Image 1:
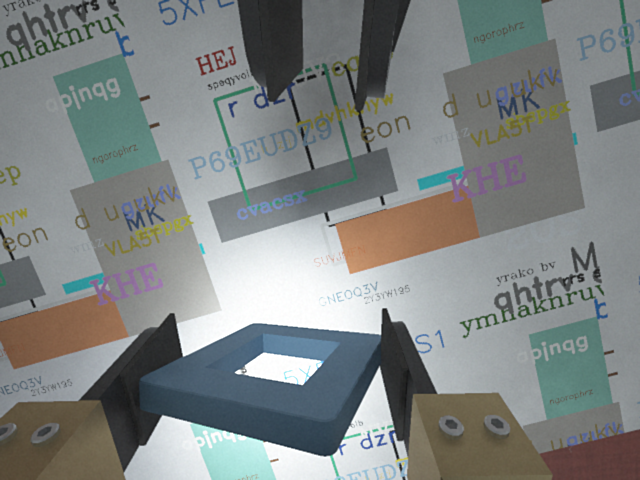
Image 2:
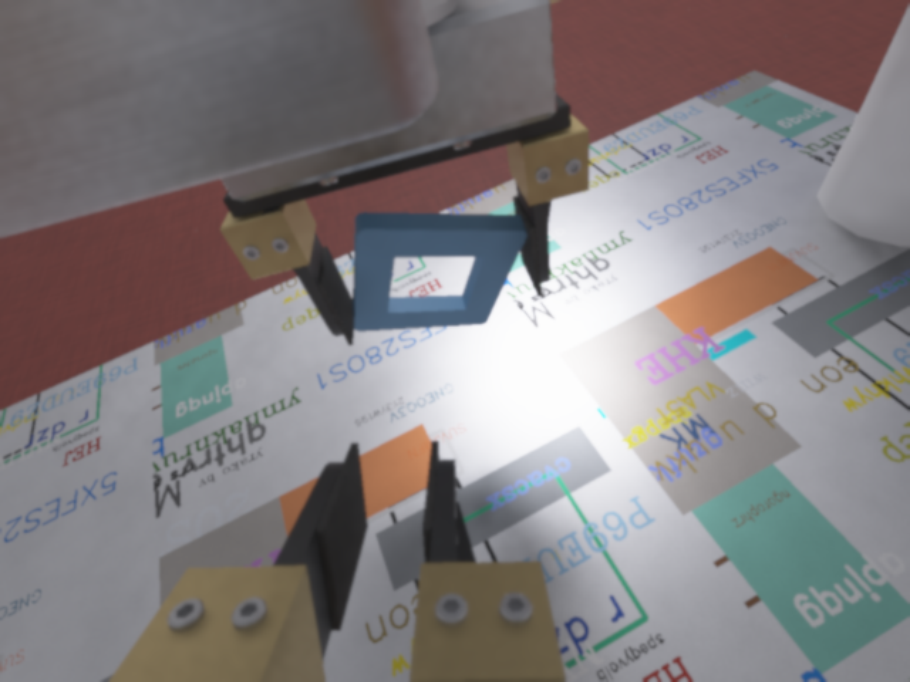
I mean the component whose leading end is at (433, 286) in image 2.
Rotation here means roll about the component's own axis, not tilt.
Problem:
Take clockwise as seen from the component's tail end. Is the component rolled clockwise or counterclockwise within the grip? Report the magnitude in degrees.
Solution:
Counterclockwise, 21 degrees
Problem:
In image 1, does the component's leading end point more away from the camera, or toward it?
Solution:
Toward
